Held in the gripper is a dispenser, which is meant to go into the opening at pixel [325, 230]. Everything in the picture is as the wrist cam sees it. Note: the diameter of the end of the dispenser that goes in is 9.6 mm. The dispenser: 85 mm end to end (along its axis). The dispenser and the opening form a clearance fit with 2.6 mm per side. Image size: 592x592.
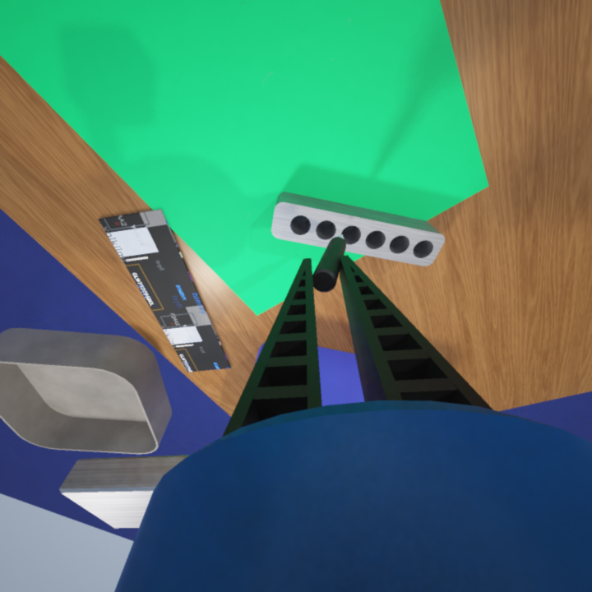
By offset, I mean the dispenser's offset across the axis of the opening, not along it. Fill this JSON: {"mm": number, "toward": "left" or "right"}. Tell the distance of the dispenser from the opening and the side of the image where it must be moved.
{"mm": 9.5, "toward": "left"}
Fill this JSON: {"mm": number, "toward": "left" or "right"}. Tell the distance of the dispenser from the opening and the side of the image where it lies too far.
{"mm": 9.5, "toward": "right"}
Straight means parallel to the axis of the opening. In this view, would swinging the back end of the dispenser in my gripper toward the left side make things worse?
Yes
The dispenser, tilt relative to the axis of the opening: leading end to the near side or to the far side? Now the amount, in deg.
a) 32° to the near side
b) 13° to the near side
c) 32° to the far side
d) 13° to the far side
d
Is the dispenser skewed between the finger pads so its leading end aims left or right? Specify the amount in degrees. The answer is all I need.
right, 12°
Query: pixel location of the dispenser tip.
[341, 235]
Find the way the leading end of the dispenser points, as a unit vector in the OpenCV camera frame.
[0.24, -0.42, 0.87]
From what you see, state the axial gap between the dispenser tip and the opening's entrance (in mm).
12.4 mm
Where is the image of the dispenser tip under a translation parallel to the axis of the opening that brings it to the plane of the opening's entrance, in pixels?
[339, 229]
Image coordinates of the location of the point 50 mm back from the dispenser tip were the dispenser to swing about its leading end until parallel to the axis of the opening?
[353, 271]
